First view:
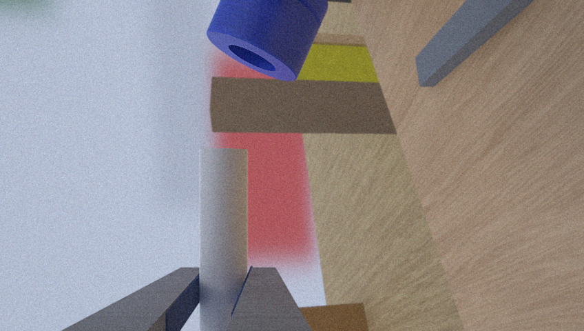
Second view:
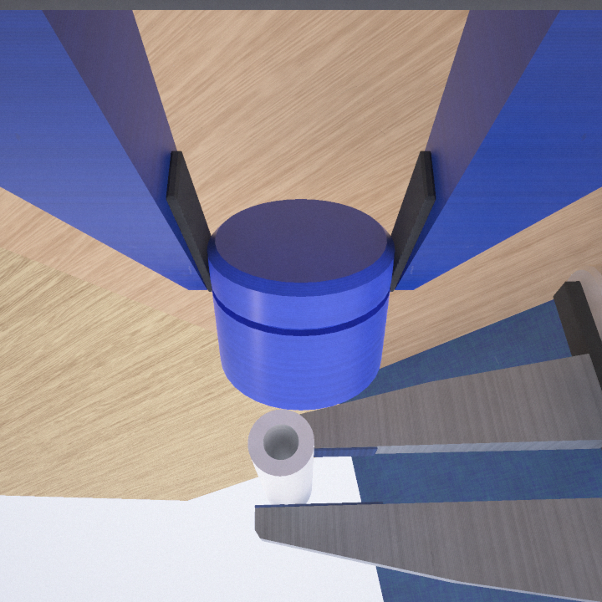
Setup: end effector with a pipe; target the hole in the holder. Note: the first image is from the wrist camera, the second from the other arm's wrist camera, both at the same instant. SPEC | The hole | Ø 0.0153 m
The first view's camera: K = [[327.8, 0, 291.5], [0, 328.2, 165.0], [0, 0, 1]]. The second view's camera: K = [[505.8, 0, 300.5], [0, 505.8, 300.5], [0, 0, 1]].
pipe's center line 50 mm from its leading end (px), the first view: (223, 309)
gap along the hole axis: 28.4 mm
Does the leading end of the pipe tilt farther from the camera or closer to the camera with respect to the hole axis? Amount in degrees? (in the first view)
farther, 6.6 deg
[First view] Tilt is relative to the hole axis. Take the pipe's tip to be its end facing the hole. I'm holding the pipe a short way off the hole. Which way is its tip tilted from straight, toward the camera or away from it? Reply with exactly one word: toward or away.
away
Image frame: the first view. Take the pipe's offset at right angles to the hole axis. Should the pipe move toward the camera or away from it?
toward
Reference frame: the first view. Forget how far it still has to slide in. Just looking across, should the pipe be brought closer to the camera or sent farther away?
closer
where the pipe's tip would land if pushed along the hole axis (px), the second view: (277, 343)
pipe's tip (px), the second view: (281, 441)
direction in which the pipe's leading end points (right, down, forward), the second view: [-0.01, -0.50, -0.87]
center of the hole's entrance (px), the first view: (252, 58)
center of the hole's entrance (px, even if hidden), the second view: (300, 351)
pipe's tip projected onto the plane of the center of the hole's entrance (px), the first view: (260, 65)
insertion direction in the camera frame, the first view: [0.41, -0.91, -0.02]
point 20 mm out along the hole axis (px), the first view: (225, 120)
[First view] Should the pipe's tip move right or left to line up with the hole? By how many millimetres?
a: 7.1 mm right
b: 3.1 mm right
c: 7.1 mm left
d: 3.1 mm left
d
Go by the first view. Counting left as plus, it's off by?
-3.1 mm
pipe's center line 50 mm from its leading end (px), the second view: (288, 484)
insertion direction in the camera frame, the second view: [0.00, -0.81, -0.59]
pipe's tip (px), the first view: (223, 149)
